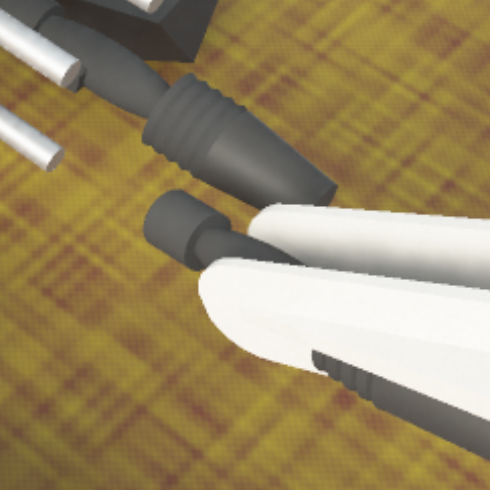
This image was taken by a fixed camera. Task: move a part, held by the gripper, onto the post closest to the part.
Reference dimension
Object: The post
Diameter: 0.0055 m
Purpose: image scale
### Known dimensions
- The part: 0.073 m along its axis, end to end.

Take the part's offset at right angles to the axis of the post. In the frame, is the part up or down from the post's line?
It's up from the line in the frame.

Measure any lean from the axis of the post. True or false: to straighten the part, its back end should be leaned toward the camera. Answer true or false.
false

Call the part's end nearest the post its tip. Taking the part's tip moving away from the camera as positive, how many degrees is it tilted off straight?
20°

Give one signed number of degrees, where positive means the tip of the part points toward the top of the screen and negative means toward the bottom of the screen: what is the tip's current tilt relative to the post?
-3
